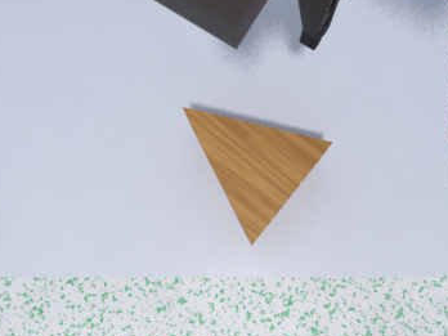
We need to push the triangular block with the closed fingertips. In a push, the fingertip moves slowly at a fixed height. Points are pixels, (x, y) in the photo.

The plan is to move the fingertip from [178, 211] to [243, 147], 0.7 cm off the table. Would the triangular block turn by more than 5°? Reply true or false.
true
